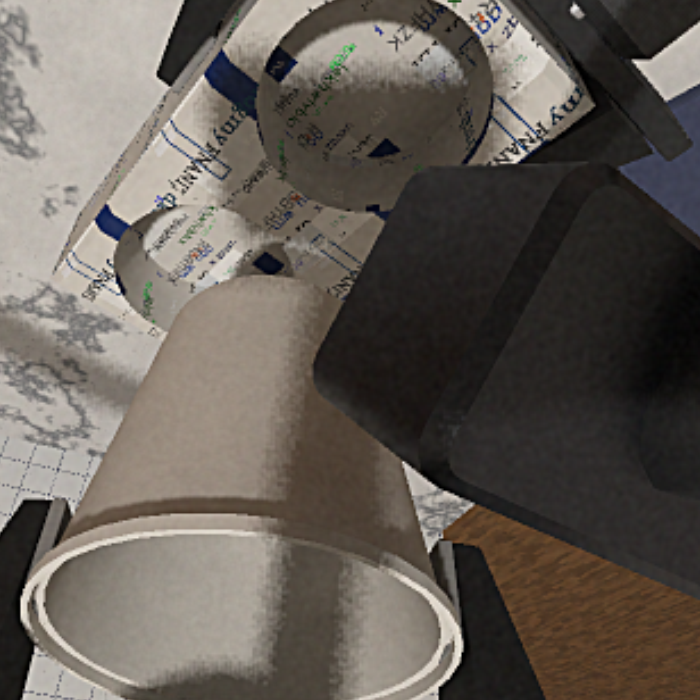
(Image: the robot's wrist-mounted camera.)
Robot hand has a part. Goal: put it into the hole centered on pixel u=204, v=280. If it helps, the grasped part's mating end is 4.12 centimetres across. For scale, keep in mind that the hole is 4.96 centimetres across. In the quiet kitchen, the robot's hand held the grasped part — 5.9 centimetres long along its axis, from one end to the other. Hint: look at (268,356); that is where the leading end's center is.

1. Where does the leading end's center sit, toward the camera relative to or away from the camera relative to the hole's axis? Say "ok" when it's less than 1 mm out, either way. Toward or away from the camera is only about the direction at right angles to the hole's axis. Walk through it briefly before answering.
Leading end at (268,356), hole at (204,280)
Gap along the axis ≈ 42.6 mm
Pushed straight in, it lands at (281,228)
Its miss has a component of 64.2 px toward the camera
Scale that way ≈ 2.95 px/mm
Offset = 64.2 / 2.95 = 21.8 mm
Final answer: toward
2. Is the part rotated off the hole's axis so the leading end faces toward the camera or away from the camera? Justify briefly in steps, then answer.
Leading end at (268,356)
50 mm back along its center line: (244,584)
If it were straight, that would be at (242,598)
The difference has a component of 12.2 px toward the camera
At about 2.61 px/mm, that's 12.2 / 2.61 = 4.7 mm
Its back end leans asin(4.7 / 50) = 5° that way, so its leading end points away from the camera
Final answer: away
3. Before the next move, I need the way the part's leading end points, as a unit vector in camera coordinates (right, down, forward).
[0.07, -0.68, 0.73]
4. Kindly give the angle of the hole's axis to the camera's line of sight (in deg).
43 degrees
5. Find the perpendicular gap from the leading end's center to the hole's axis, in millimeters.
28.0 mm
